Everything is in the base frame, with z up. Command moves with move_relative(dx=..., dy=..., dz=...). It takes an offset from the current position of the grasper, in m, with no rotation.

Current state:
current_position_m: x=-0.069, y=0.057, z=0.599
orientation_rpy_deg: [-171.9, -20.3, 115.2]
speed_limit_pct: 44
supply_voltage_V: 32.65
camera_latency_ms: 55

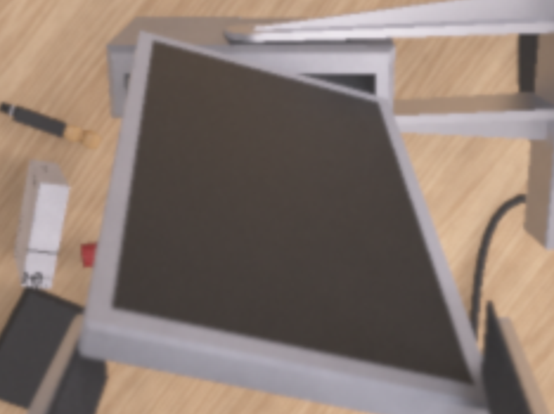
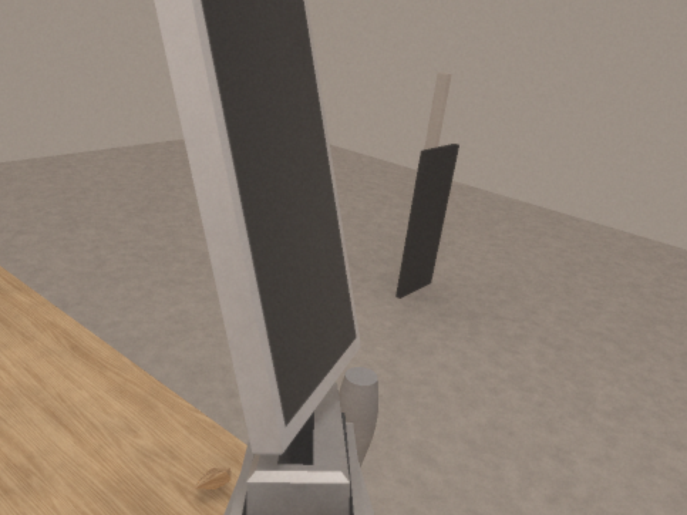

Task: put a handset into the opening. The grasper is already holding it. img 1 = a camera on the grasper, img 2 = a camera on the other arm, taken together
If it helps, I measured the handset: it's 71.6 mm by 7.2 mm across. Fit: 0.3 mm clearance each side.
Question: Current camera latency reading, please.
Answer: 55 ms
